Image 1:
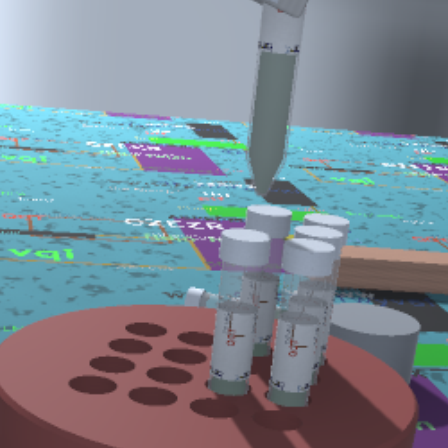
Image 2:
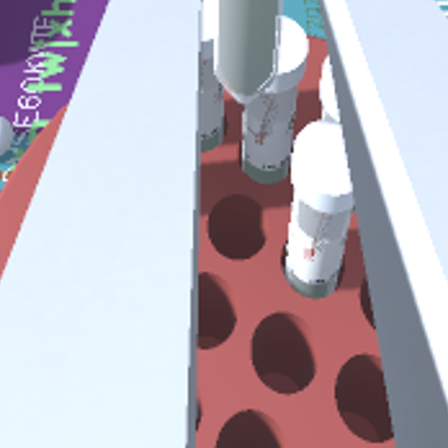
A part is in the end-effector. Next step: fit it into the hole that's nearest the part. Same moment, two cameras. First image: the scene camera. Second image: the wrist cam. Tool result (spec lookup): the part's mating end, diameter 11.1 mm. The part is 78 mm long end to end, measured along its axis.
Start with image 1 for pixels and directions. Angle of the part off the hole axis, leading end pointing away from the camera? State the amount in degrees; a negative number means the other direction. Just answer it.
0
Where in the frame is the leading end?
(261, 195)
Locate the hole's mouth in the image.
(240, 366)
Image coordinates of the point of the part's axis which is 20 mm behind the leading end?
(270, 122)
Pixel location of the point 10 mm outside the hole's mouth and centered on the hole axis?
(244, 334)
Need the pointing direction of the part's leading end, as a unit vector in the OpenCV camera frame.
[-0.10, 0.93, 0.36]
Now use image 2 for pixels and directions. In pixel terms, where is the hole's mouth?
(237, 226)
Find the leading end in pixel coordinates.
(244, 97)
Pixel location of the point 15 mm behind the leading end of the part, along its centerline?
(246, 47)
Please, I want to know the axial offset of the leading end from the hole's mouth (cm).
5.08
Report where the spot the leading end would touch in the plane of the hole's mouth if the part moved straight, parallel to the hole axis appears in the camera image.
(238, 228)
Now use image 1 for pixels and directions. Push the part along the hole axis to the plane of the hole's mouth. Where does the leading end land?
(239, 366)
